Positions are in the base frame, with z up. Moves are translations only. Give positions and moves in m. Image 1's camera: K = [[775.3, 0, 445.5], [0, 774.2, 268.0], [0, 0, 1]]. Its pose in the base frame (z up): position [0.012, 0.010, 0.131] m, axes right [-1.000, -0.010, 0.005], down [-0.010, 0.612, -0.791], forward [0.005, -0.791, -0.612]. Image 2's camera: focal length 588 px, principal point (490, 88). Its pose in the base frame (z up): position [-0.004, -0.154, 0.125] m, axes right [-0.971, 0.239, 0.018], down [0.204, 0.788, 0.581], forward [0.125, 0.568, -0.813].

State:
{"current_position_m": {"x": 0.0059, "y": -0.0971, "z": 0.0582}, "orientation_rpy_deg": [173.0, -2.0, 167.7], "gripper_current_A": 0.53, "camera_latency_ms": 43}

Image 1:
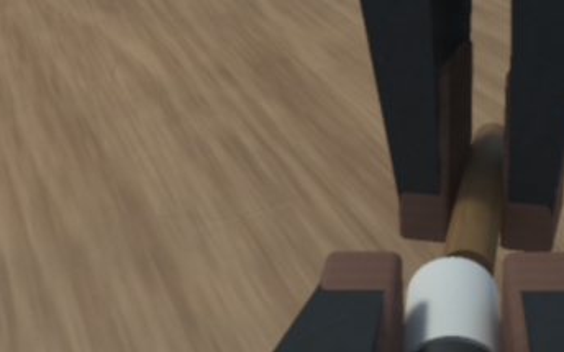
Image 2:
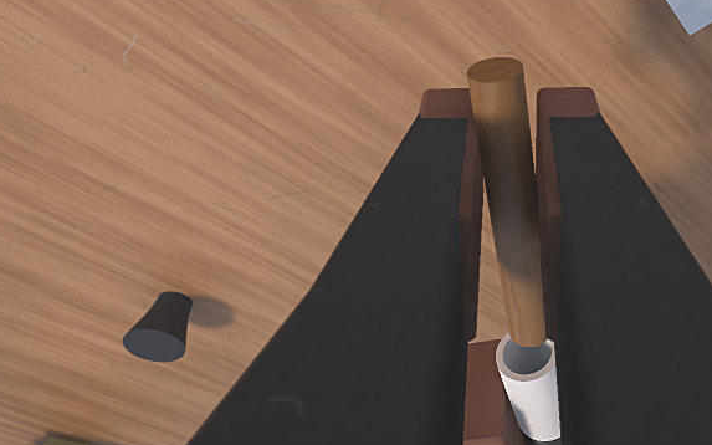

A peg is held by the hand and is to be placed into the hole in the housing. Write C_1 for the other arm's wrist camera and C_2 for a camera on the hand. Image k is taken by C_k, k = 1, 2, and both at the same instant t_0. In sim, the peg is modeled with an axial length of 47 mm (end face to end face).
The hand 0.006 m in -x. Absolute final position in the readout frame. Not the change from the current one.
{"x": -0.0001, "y": -0.0971, "z": 0.0582}
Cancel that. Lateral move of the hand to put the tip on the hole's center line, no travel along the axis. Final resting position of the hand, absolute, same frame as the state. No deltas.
{"x": 0.0076, "y": -0.0971, "z": 0.0582}
